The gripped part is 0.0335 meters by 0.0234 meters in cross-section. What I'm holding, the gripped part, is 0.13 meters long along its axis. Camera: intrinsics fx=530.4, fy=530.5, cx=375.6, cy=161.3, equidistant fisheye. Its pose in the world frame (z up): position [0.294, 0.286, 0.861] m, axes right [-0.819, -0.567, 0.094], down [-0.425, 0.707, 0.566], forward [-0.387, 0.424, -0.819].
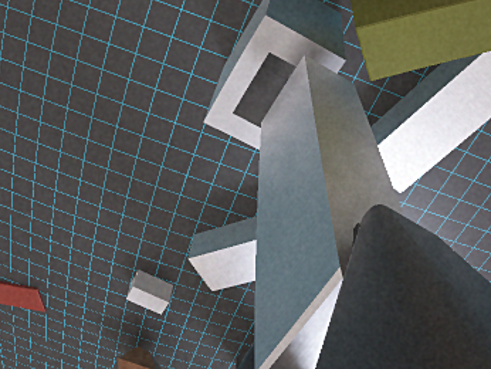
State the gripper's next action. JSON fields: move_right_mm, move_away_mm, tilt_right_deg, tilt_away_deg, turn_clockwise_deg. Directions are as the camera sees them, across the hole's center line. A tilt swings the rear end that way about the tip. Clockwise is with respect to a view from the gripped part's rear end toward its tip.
{"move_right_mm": -13.9, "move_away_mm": 5.5, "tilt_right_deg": -3, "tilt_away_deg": 7, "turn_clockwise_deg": -1}
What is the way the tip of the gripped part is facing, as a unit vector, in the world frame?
[0.00, 0.13, -0.99]
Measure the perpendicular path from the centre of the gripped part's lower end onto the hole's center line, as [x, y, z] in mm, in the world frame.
[10.3, 10.8, 0.0]
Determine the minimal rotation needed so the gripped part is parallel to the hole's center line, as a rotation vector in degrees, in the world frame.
[-7, 0, 0]
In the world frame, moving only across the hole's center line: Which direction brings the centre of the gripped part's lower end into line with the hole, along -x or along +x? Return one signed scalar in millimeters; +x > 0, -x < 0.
+10.3
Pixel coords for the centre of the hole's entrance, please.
(274, 96)
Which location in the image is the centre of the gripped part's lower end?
(306, 101)
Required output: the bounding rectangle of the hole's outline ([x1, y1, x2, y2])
[232, 52, 318, 137]
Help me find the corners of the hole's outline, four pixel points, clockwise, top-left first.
(269, 52), (318, 78), (279, 137), (232, 113)
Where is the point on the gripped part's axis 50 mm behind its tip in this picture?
(315, 159)
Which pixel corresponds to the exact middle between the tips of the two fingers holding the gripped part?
(339, 294)
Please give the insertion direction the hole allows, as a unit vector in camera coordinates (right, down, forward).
[-0.09, -0.57, 0.82]
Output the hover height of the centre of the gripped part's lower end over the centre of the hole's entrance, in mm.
12.5 mm
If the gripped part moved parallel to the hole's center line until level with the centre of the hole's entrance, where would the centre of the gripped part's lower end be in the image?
(307, 88)
